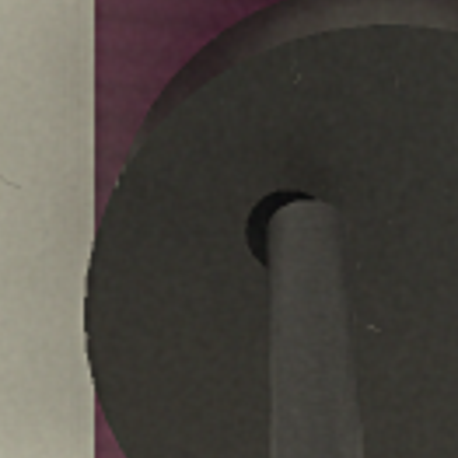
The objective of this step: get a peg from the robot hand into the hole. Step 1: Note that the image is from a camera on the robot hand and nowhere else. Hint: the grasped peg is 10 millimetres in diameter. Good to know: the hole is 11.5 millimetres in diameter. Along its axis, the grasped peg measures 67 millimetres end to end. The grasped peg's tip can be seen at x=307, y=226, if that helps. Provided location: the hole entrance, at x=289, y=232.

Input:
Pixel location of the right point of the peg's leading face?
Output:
x=341, y=226
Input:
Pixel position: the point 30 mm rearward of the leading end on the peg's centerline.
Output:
x=315, y=412
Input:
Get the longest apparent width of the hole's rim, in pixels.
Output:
87 px
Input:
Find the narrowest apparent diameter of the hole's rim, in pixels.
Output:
84 px
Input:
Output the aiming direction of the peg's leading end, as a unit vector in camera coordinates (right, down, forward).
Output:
[-0.05, -0.80, 0.59]
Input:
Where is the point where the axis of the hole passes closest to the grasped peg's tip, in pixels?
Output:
x=288, y=260
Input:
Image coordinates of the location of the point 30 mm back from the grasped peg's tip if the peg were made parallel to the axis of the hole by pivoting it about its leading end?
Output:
x=309, y=312
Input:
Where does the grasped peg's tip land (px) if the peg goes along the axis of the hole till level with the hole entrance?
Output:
x=307, y=199
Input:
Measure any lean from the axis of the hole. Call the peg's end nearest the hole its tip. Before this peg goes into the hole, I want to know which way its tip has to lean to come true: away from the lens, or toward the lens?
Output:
Away from the lens
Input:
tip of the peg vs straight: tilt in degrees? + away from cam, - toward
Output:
-25°
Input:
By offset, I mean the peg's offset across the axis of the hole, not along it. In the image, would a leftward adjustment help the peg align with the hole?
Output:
Yes
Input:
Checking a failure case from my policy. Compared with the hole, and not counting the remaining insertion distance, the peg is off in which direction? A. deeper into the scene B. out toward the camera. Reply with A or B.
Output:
B
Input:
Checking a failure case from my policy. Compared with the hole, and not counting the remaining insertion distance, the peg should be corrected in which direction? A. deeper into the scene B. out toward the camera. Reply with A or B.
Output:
A
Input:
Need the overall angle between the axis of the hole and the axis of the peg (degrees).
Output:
25 deg
